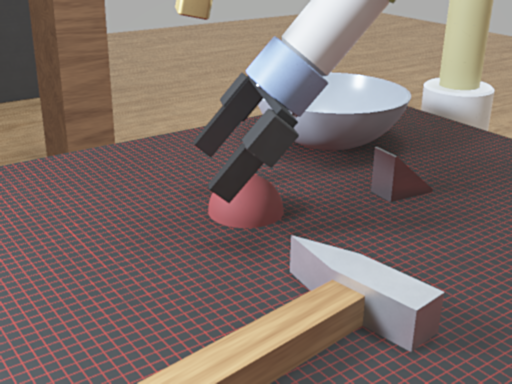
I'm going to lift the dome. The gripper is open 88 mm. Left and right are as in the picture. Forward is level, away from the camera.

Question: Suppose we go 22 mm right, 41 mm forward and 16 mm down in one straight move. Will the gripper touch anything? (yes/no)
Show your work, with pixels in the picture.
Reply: Path of the gripper's tip: (209, 170) to (238, 170)
Height above the table: 39 mm to 23 mm
After 33 mm, a finger hits the dome at (247, 195).
Answer: yes
